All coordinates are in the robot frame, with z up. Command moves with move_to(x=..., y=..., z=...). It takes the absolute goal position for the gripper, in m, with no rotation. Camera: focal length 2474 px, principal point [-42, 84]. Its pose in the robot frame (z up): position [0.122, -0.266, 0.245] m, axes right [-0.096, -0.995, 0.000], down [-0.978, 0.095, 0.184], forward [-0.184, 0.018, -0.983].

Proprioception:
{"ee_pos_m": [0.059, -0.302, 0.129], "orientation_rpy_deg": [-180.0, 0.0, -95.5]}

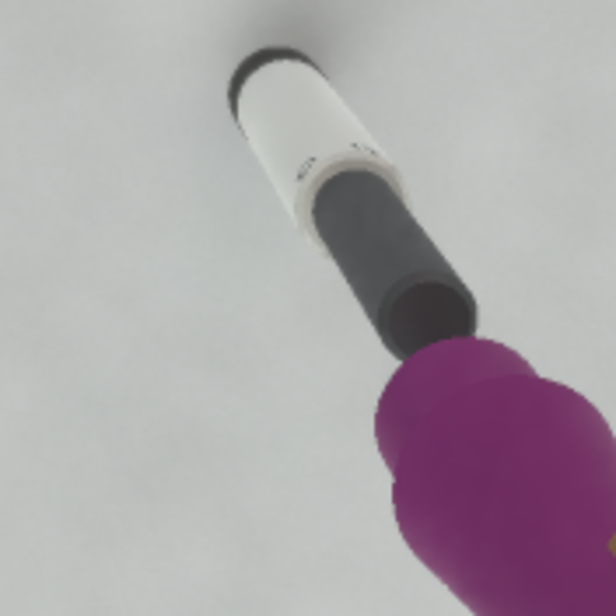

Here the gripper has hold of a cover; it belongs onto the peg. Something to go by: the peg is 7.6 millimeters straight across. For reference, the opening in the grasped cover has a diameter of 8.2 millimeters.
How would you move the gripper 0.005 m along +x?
move_to(x=0.064, y=-0.302, z=0.129)

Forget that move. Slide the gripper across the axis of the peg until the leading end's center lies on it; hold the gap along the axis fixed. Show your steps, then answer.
Now at [0.059, -0.302, 0.129]
Move by [0.004, 0.000, 0.000]
x: 0.059 + 0.004 = 0.063
y: -0.302 + 0.000 = -0.302
z: 0.129 + 0.000 = 0.129
So: move_to(x=0.063, y=-0.302, z=0.129)
